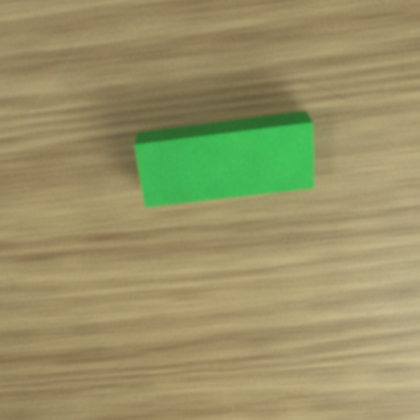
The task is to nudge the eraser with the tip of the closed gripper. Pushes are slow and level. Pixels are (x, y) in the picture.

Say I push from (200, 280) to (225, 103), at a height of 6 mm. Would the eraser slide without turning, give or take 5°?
No.
